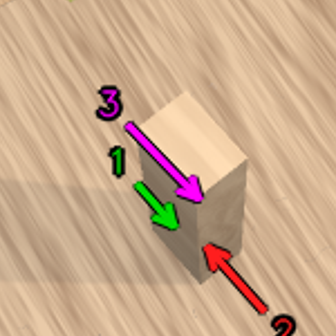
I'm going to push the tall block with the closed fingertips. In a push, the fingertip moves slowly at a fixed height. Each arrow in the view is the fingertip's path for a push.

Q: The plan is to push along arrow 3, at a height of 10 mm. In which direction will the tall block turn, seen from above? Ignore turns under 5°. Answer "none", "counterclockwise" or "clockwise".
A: clockwise
